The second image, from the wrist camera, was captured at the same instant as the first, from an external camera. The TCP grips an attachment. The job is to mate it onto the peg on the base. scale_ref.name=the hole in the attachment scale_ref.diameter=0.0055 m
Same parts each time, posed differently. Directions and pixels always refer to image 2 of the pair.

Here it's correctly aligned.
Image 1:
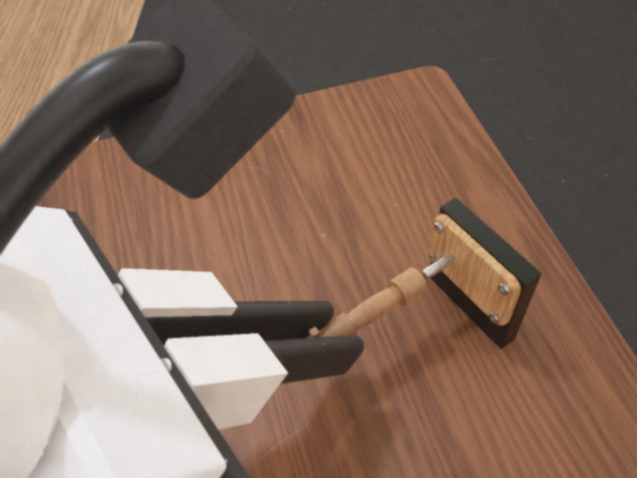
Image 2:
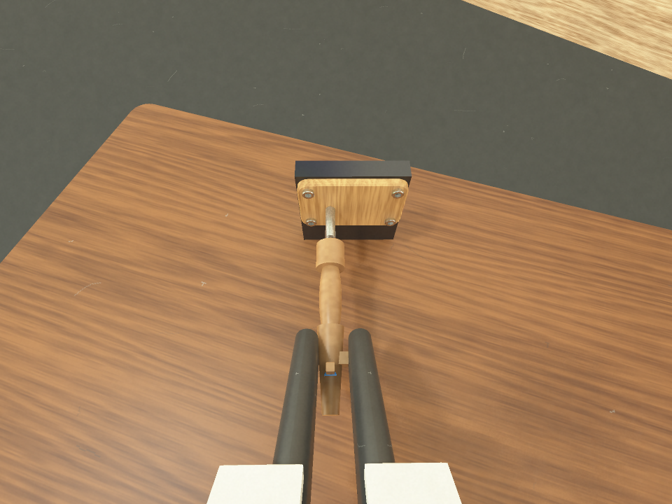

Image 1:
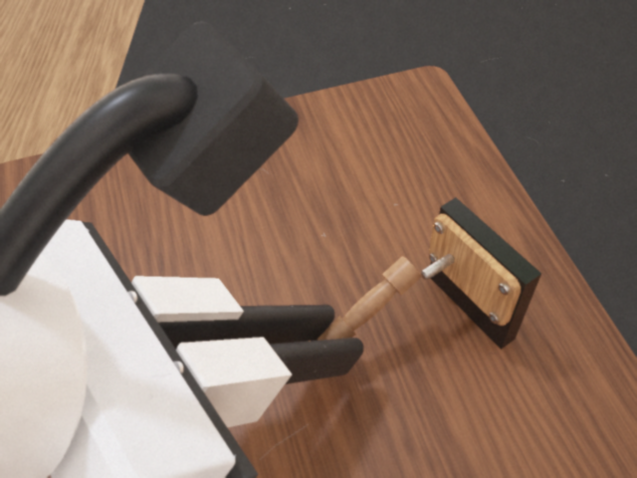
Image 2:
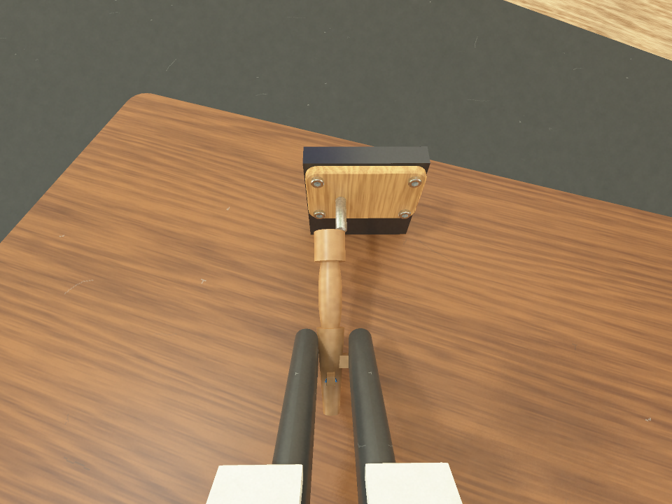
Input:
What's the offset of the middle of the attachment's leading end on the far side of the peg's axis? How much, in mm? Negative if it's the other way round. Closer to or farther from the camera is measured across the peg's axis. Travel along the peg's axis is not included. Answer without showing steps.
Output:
-4.8
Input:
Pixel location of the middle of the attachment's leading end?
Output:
[329, 231]
